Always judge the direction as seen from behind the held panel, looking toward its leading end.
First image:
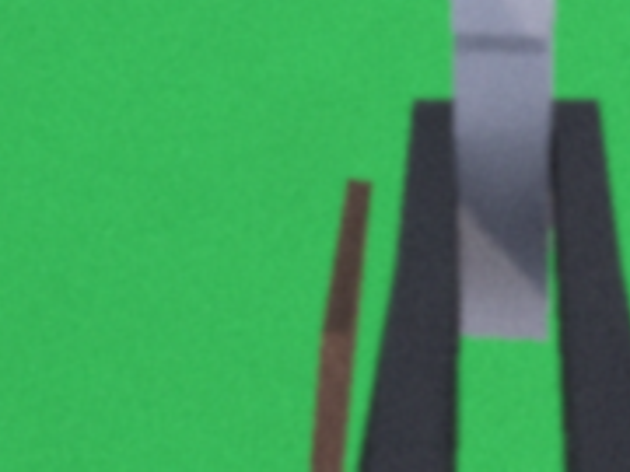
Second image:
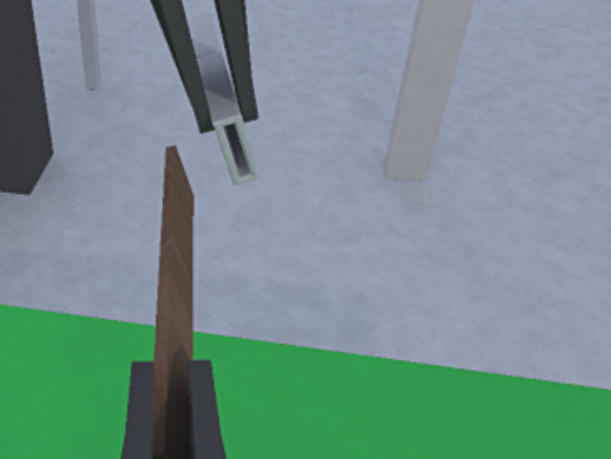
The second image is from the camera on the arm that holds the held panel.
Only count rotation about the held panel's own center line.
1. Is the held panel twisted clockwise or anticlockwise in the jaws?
Anticlockwise
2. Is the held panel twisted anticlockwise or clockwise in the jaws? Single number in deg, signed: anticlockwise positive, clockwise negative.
15.4
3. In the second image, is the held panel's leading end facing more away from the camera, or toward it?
Away
